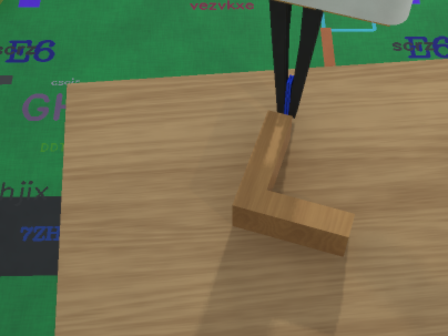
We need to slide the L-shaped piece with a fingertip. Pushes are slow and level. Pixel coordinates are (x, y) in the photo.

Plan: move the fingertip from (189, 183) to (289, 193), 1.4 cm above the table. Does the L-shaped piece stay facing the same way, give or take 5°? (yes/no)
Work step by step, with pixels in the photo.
In the photo, it goes mostly right.
The center of mass is at (280, 192).
The push's line passes through the center of mass.
Pushing right, through the center of mass, slides it with almost no turn.
Answer: yes
